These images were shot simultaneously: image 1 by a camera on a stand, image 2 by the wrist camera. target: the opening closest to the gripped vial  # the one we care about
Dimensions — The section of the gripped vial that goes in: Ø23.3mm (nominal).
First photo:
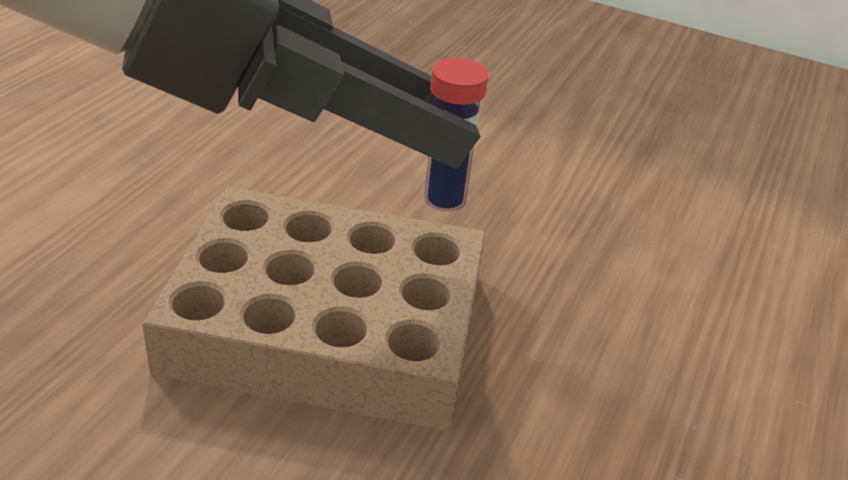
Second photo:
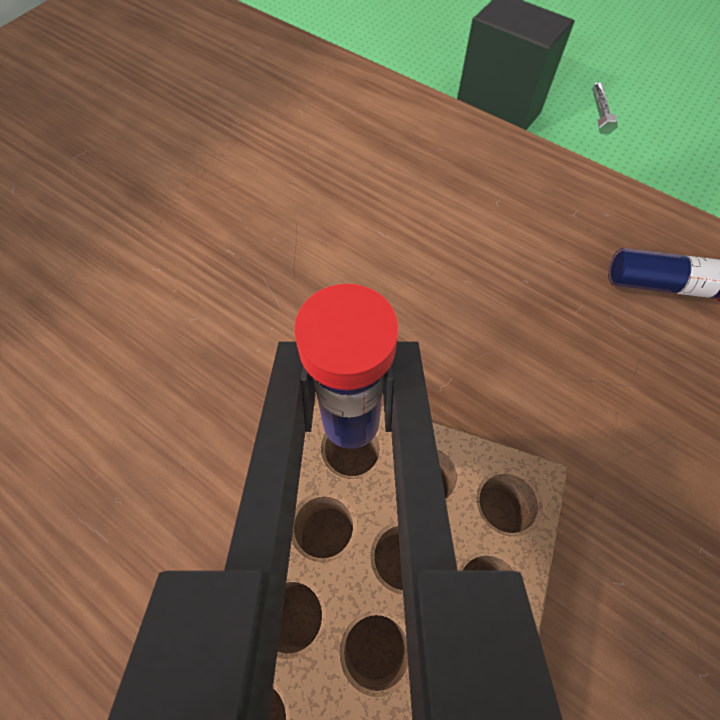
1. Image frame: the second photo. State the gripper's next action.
It's lined up and straight, so push it straight in.
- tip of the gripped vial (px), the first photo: (445, 200)
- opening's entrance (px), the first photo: (437, 248)
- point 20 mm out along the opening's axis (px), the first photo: (440, 220)
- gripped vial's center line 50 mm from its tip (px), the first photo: (454, 121)
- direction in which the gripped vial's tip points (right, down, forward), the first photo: [-0.08, 0.78, 0.62]
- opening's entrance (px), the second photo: (352, 447)
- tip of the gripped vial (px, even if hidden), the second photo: (351, 421)
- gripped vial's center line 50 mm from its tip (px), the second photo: (348, 371)
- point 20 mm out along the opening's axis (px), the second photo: (351, 434)
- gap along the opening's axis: 3.42 cm
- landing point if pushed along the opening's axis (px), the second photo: (352, 445)
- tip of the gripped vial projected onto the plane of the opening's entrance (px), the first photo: (438, 248)
